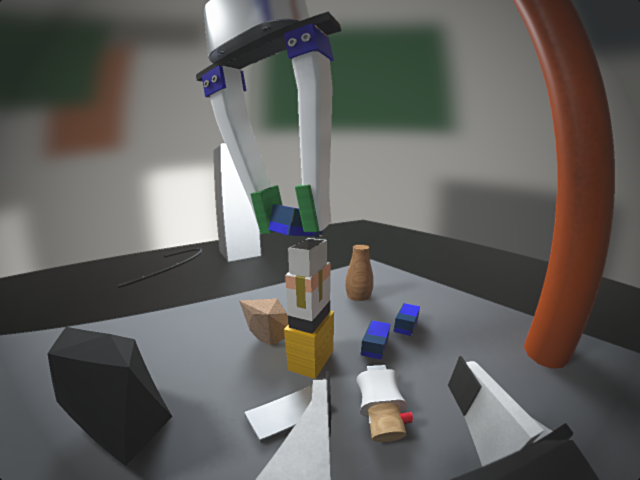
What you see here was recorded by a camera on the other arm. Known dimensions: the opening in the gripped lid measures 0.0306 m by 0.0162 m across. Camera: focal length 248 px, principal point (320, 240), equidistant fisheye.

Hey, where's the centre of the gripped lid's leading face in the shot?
(296, 233)
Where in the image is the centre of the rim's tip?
(308, 243)
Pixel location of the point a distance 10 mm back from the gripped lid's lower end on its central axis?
(298, 218)
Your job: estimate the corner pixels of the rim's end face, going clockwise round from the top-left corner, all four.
(288, 248), (308, 238), (327, 239), (309, 250)
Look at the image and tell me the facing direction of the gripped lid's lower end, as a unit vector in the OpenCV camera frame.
[-0.18, 0.98, 0.12]
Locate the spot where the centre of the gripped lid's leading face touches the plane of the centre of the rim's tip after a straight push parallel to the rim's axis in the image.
(296, 243)
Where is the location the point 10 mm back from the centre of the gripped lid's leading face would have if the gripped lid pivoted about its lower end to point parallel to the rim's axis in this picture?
(295, 218)
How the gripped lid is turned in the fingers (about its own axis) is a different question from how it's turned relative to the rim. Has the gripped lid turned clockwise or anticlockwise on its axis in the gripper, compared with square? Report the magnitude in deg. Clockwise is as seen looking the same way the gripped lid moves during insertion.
12 deg clockwise
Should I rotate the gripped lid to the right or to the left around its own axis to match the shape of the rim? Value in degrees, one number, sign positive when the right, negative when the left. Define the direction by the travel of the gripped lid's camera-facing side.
14
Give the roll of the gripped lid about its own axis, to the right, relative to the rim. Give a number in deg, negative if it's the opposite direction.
-14
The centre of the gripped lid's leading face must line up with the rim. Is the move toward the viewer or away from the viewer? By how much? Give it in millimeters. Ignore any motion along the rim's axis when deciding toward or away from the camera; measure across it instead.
Unclear from this view: probably between 8.0 mm toward and 3.0 mm away. I'd look again from closer, or from another side.
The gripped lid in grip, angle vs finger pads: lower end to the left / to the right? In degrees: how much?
13 deg left
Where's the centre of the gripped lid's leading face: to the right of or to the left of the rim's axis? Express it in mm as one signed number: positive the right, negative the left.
-8.2
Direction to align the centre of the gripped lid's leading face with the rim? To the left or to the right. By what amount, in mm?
8.2 mm right
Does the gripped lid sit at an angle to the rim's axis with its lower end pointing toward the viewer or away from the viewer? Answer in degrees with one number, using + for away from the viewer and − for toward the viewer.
-6
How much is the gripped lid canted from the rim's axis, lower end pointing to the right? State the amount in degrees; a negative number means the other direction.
-12
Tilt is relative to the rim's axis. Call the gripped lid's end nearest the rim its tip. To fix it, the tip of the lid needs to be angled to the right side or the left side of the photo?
It needs to be angled to the right side.
